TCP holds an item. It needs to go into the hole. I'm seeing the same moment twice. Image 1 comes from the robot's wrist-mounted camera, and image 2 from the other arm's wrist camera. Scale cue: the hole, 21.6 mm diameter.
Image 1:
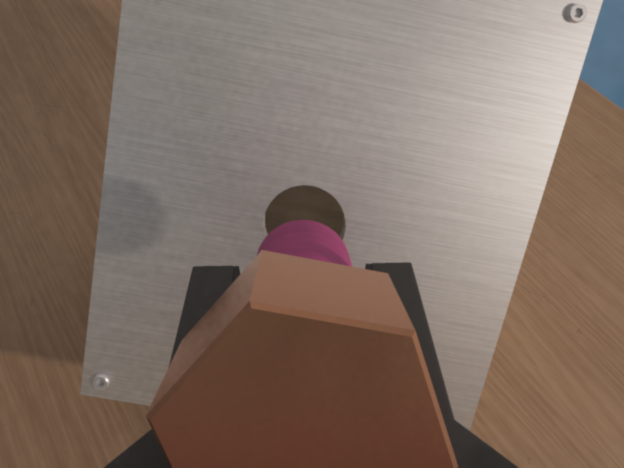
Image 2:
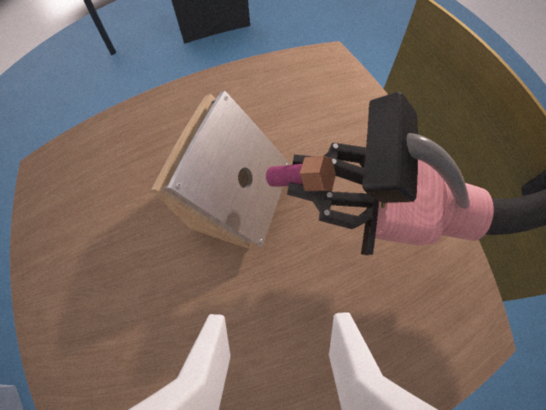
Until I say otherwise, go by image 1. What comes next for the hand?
It's lined up and straight, so guide it straight in.
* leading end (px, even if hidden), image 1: [302, 262]
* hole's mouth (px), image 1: [304, 225]
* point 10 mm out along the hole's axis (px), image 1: [304, 235]
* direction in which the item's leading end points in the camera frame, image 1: [-0.02, -0.25, 0.97]
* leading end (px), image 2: [270, 176]
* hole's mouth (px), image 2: [245, 178]
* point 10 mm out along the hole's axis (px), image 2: [252, 177]
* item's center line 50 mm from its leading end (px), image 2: [318, 174]
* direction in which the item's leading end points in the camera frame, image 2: [-0.78, -0.02, 0.62]
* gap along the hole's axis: 34 mm
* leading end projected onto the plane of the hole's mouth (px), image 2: [244, 178]
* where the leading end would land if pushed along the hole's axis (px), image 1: [302, 223]

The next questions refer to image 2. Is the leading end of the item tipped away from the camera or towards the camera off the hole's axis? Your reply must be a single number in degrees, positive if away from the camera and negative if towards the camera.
0
